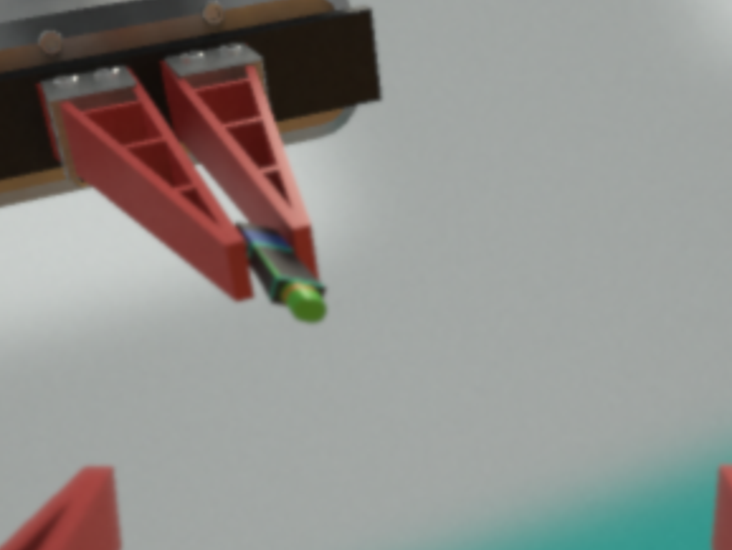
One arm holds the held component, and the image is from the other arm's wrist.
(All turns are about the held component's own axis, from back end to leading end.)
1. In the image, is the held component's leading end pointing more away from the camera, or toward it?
toward
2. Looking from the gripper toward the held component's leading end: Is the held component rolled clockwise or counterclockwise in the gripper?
counterclockwise
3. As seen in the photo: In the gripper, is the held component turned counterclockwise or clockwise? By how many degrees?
clockwise, 26 degrees
